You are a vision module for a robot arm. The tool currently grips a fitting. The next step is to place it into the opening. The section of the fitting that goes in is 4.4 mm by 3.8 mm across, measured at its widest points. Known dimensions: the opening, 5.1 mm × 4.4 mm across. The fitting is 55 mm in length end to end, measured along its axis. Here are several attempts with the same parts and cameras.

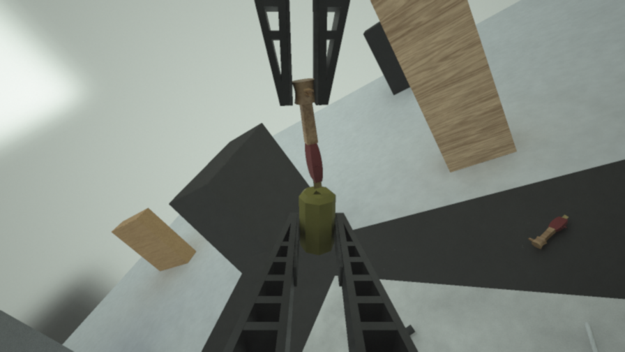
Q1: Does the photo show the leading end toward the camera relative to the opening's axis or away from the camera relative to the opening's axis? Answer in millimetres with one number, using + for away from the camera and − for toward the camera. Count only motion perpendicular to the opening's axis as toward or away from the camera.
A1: 0
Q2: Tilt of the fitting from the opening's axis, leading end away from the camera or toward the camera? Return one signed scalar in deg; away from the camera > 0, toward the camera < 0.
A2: 1
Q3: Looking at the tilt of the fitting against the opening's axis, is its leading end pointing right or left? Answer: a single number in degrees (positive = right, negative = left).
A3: 7
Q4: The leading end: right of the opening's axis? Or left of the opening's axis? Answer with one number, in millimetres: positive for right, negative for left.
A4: 0

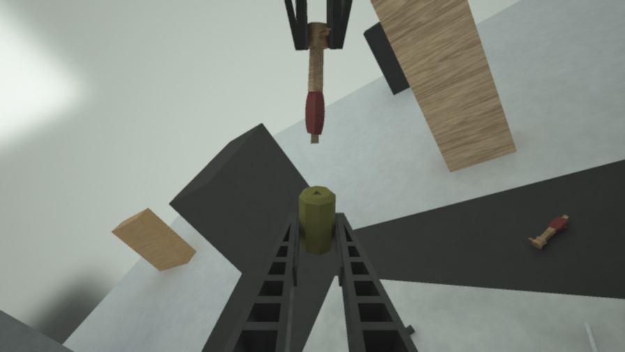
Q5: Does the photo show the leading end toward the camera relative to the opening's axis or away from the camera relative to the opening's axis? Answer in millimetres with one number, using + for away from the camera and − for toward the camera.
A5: 5
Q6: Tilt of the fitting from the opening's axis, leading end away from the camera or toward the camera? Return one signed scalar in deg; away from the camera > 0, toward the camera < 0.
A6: -9
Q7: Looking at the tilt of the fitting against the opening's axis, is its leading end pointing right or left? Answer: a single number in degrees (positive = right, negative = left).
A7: -2
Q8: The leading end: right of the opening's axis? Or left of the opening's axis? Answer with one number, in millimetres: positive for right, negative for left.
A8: -2

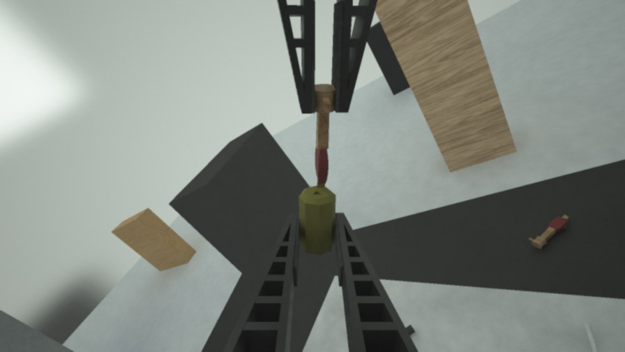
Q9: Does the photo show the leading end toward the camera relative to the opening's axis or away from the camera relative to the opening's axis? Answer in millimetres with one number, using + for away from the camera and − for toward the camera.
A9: 6
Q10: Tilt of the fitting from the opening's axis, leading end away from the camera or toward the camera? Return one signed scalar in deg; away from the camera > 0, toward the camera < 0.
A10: 10
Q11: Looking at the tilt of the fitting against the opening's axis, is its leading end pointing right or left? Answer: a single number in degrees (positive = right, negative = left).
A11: -1
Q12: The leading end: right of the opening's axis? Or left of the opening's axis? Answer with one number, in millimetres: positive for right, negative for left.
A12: 2

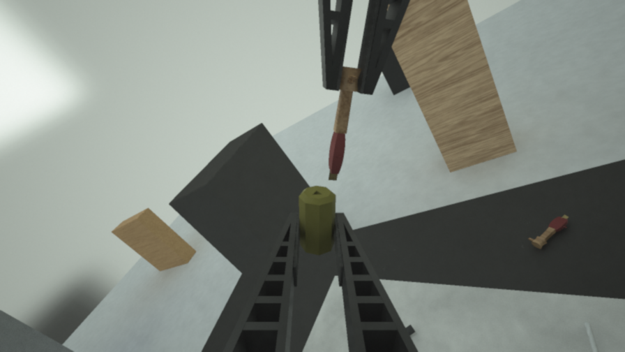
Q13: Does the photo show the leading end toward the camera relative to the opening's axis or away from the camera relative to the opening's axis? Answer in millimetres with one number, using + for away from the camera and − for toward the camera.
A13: -1
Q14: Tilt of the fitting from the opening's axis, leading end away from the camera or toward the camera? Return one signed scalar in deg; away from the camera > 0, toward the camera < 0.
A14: -2
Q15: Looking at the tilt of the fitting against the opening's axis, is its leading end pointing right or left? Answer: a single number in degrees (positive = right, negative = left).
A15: -7
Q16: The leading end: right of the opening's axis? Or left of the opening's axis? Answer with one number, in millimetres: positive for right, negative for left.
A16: 8
